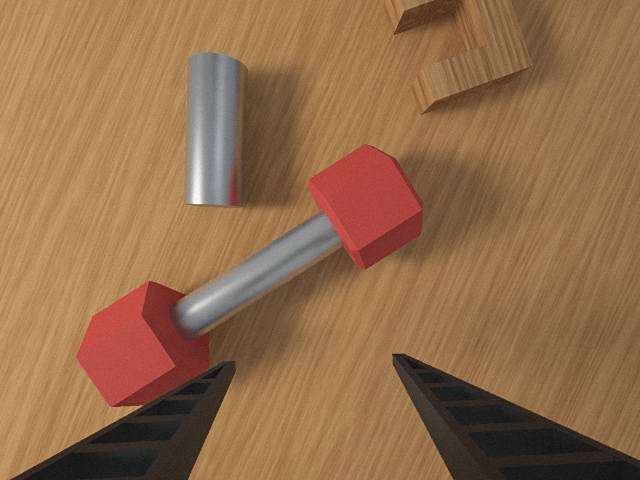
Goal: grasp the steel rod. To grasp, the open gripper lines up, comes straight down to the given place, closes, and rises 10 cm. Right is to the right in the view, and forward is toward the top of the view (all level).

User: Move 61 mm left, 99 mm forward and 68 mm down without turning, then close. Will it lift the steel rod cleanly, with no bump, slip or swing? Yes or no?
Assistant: Yes

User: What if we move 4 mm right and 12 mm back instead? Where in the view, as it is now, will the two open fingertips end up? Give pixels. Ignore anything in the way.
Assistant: (246, 394) and (402, 387)

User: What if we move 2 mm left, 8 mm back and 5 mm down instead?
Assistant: (232, 380) and (384, 373)
